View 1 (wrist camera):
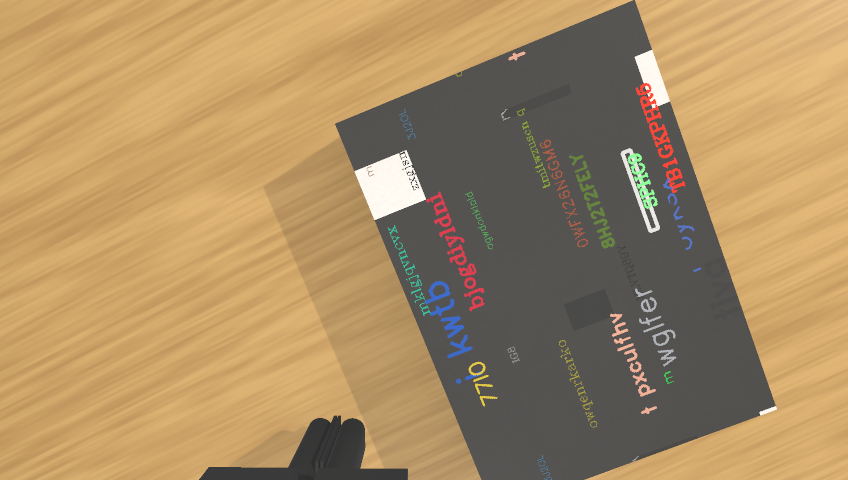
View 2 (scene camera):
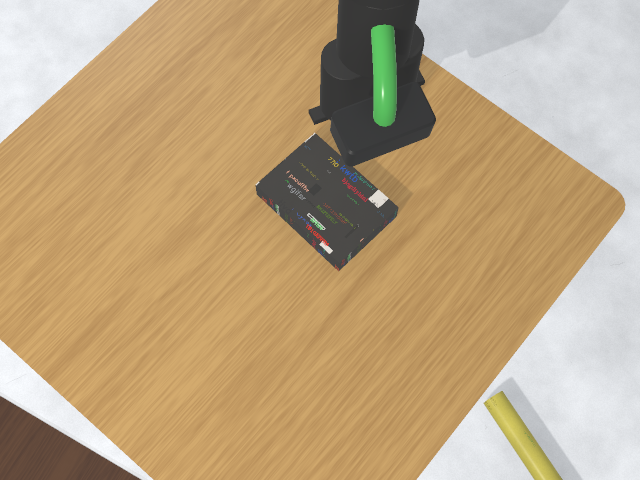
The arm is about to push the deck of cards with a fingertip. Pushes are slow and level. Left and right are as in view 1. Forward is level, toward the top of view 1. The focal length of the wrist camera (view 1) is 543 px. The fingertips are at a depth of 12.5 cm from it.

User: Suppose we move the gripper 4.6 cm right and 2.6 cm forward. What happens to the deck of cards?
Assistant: It slides, and turns counterclockwise by about 20° (seen from above).

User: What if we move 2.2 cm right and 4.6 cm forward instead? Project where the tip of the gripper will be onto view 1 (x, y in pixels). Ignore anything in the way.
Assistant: (434, 239)
